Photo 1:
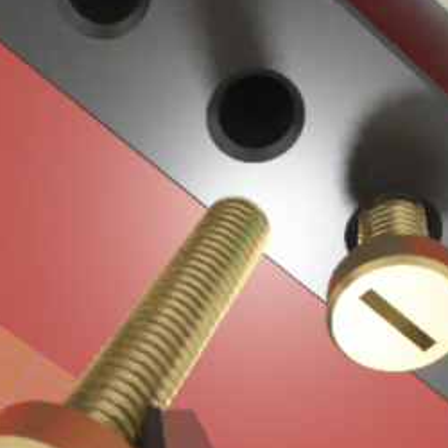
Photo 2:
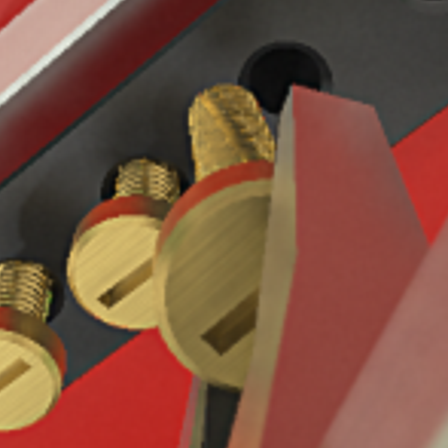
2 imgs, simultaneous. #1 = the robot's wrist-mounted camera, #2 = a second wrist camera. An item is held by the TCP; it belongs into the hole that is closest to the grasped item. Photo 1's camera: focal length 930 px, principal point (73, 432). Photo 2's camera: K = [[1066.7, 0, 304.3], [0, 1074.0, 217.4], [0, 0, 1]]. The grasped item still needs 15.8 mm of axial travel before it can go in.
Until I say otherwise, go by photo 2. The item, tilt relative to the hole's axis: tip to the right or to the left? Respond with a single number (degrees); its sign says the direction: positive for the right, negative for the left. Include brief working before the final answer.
Tip at (225, 118)
50 mm back along its center line: (257, 245)
If it were straight, that would be at (225, 347)
The difference has a component of 39.4 px to the right
At about 10.73 px/mm, that's 39.4 / 10.73 = 3.7 mm
Its back end leans asin(3.7 / 50) = 4° that way, so its tip points to the left
So: -4
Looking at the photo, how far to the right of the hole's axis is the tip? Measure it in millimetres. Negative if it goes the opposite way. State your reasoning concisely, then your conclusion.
Tip at (225, 118), hole at (285, 86)
Gap along the axis ≈ 15.8 mm
Pushed straight in, it lands at (225, 72)
Its miss has a component of 58.8 px to the left
Scale that way ≈ 6.72 px/mm
Offset = 58.8 / 6.72 = 8.8 mm
So: -8.8
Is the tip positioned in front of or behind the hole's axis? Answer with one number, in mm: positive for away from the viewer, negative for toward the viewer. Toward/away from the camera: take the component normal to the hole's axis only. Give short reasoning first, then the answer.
Photo 2: tip at (225, 118), hole at (285, 86)
Photo 1: tip at (237, 227), hole at (254, 117)
Let g be the gap along the axis, d the offset away from photo 2's camera, and s the offset to the right in photo 2
s ≈ -8.8 mm
In photo 2 it looks 3.4 mm out along the axis: 0.41 g + 0.91 d + 0.06 s = 3.4
In photo 1 it looks 14.6 mm out along the axis: 0.39 g - 0.31 d - 0.86 s = 14.6
Solving: g = 15.8 mm, d = -2.8 mm
So: -2.8
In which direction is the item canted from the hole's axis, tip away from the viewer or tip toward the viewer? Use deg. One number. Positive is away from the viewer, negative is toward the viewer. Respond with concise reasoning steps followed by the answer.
Tip at (225, 118)
50 mm back along its center line: (257, 245)
If it were straight, that would be at (225, 347)
The difference has a component of 92.3 px toward the viewer
At about 8.85 px/mm, that's 92.3 / 8.85 = 10.4 mm
Its back end leans asin(10.4 / 50) = 12° that way, so its tip points away from the viewer
So: 12
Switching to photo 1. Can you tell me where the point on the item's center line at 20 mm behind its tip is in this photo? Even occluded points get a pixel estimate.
(188, 299)
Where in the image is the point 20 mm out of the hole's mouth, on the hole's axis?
(243, 180)
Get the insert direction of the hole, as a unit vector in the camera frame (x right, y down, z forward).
[0.22, -0.66, 0.72]
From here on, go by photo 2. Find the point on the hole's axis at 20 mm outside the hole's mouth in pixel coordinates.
(292, 147)
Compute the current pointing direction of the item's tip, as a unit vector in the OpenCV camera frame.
[-0.13, -0.32, 0.94]
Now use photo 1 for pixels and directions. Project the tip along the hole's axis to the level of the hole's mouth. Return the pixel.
(246, 175)
